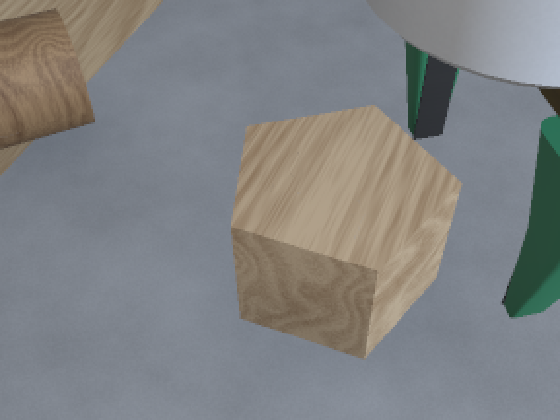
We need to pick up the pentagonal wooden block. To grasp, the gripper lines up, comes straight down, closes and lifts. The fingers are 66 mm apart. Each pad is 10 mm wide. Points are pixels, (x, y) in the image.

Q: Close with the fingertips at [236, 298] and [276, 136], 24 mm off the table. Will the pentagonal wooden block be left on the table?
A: No.
